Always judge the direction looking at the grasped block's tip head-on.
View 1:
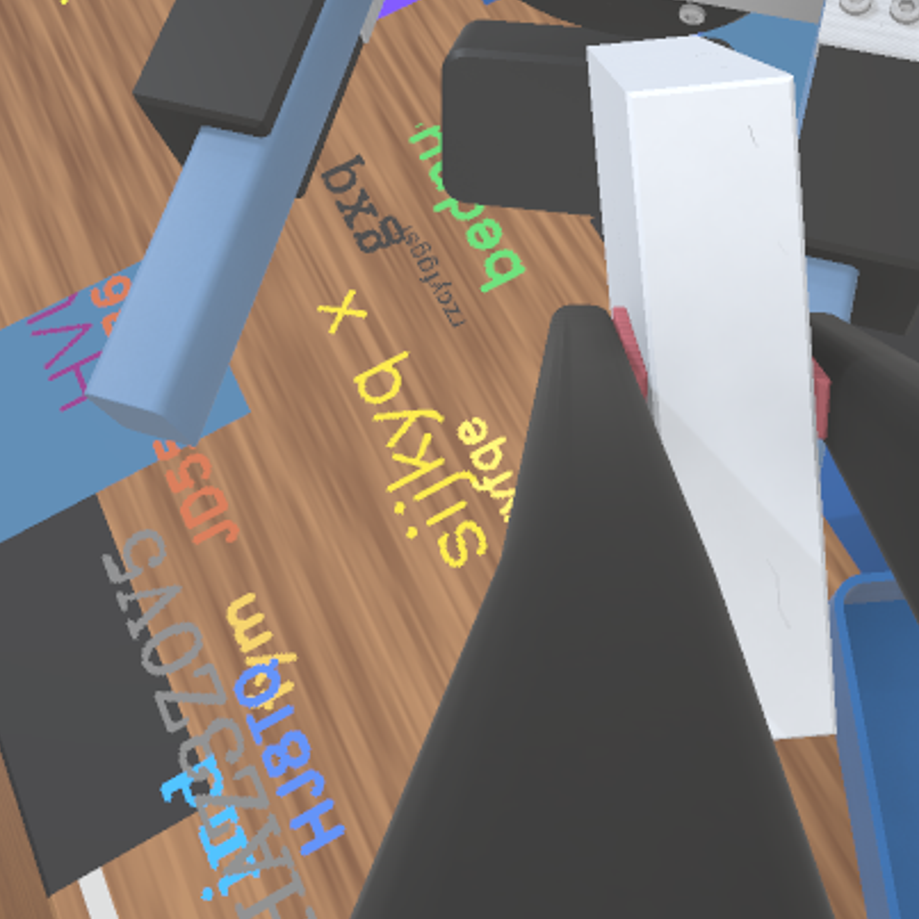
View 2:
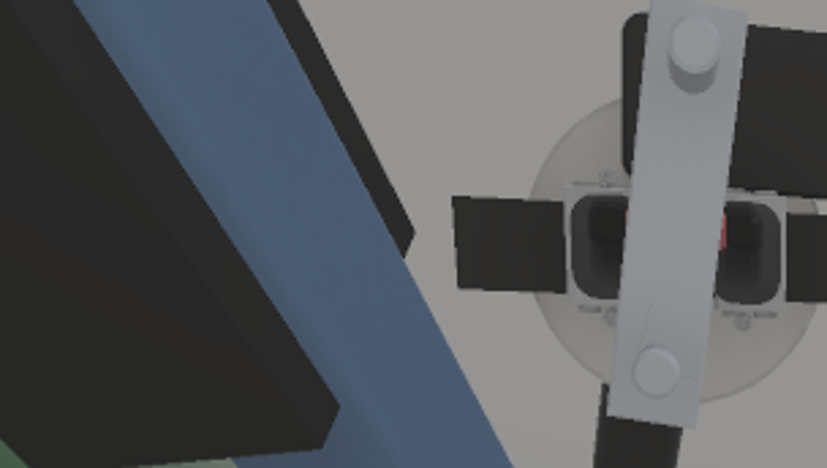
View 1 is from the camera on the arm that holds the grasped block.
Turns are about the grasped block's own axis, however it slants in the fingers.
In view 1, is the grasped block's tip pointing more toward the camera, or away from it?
Away
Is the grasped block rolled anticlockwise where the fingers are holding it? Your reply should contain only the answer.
No
